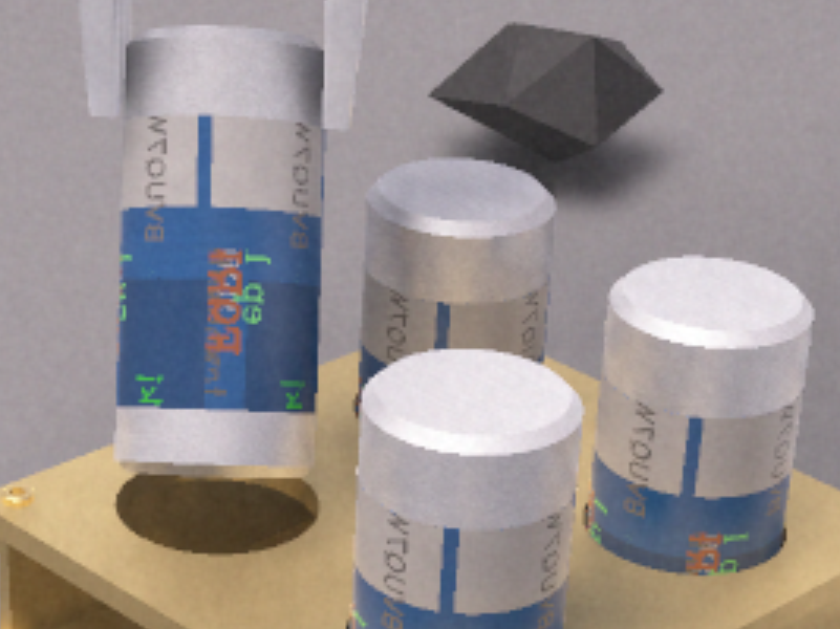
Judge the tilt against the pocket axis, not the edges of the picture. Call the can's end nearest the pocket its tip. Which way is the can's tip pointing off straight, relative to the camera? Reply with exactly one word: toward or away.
toward
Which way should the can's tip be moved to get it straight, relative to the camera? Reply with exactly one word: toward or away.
away
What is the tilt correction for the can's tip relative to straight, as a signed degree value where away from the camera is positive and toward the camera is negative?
+27°
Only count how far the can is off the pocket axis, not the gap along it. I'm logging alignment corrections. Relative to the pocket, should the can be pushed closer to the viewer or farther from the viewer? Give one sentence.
It should be pushed farther from the viewer.
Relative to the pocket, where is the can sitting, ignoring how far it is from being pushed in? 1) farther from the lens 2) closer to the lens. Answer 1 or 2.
2
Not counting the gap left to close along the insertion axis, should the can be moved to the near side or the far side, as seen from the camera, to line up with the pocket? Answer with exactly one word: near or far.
far
